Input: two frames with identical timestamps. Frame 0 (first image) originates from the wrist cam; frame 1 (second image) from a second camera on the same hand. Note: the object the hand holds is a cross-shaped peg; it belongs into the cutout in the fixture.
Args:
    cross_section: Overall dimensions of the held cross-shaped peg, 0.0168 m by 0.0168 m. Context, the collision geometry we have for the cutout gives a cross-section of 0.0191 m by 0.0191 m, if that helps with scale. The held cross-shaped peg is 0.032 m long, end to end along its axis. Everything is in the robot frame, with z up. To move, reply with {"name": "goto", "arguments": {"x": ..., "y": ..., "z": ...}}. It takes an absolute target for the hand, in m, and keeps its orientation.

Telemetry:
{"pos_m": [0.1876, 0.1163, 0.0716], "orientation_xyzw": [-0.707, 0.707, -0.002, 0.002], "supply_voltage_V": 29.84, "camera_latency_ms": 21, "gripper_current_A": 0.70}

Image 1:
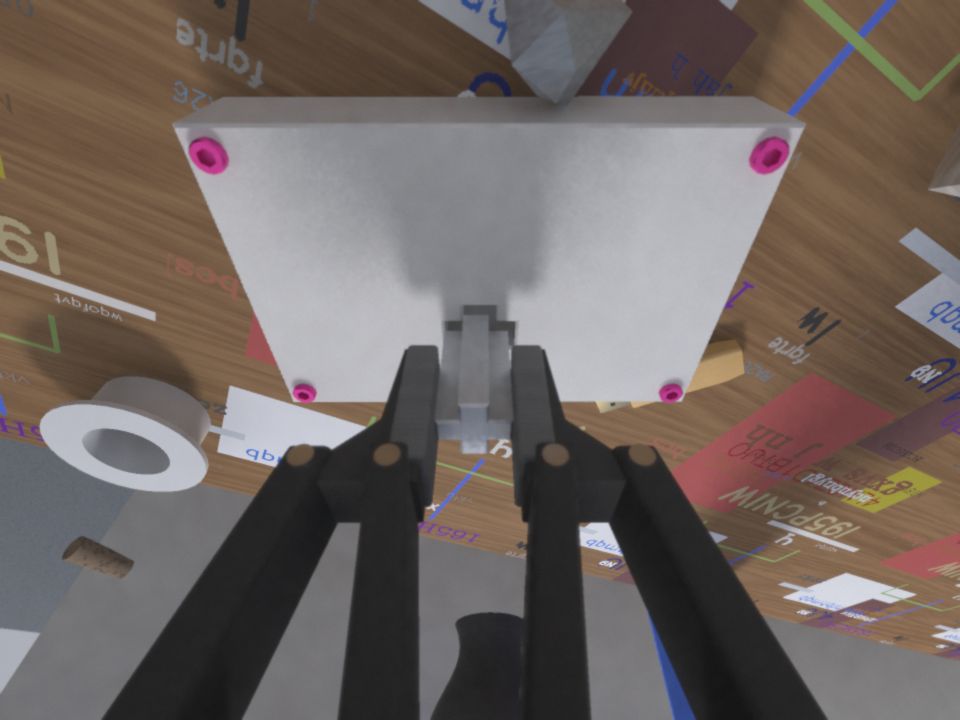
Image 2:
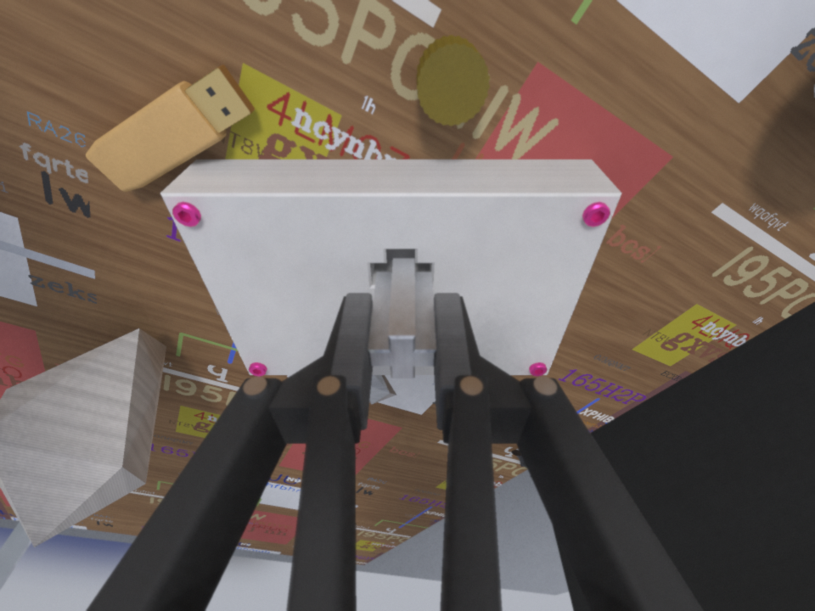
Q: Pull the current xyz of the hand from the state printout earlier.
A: [0.1876, 0.1163, 0.0716]

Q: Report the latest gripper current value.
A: 0.70 A

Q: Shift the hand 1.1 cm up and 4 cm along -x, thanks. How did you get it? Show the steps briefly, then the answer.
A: Now at [0.1876, 0.1163, 0.0716]
Move by [-0.0400, 0.0000, 0.0110]
x: 0.1876 - 0.0400 = 0.1476
y: 0.1163 + 0.0000 = 0.1163
z: 0.0716 + 0.0110 = 0.0826
Answer: {"name": "goto", "arguments": {"x": 0.1476, "y": 0.1163, "z": 0.0826}}
